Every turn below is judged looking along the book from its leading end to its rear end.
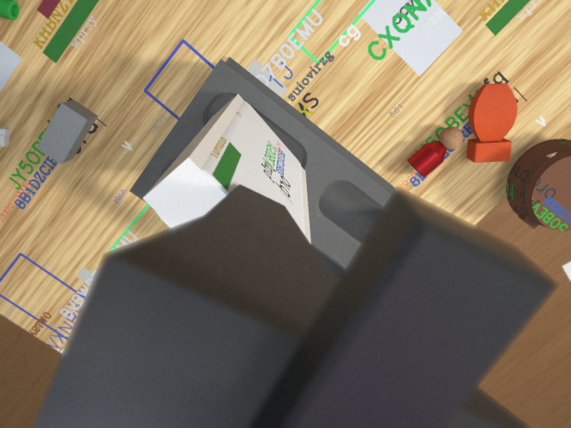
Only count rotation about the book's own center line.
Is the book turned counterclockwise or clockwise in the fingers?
counterclockwise
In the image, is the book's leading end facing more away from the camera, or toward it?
away
